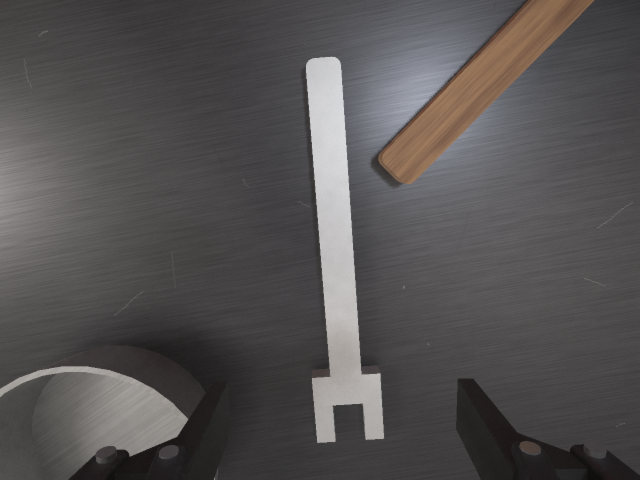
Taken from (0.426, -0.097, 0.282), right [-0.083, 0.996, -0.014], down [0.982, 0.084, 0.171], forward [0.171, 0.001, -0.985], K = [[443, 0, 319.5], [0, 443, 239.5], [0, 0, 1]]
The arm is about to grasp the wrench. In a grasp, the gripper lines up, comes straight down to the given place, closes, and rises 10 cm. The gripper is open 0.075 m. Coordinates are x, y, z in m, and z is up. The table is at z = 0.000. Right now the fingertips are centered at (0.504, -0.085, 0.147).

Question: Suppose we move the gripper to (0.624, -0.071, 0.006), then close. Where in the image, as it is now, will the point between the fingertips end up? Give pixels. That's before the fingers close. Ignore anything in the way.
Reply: (339, 455)

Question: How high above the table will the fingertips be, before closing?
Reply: 0.006 m

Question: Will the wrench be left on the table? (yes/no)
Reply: yes

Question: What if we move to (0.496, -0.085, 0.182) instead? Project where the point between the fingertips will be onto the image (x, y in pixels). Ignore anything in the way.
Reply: (350, 451)

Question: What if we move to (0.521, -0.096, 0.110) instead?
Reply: (309, 391)

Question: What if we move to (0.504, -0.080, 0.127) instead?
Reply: (353, 378)

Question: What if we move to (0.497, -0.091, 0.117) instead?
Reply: (326, 348)

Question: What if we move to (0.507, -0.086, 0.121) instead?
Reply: (335, 376)

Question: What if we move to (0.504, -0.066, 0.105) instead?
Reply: (383, 355)

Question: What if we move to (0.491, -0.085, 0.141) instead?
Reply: (345, 359)
